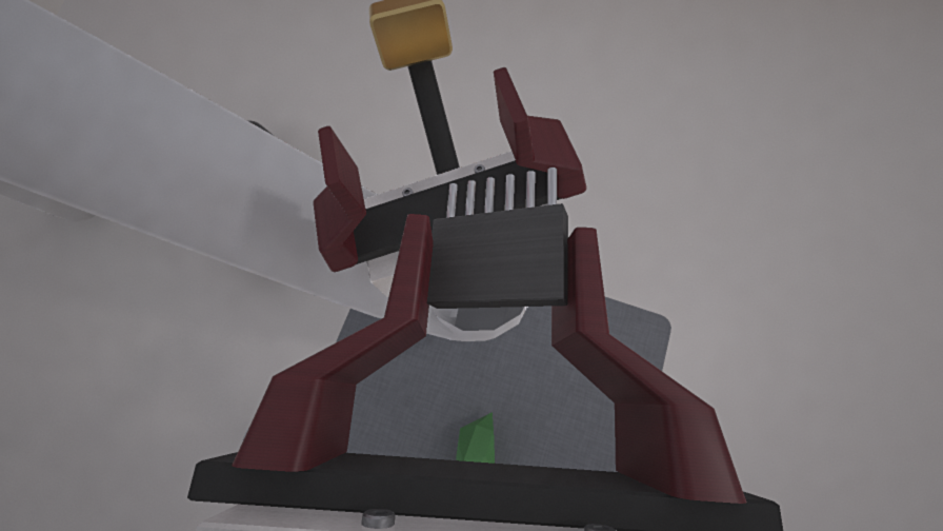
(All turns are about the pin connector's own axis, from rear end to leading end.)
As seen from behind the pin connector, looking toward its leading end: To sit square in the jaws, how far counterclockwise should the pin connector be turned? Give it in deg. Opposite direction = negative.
-25
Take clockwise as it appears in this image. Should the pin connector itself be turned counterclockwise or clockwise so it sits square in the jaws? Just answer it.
clockwise
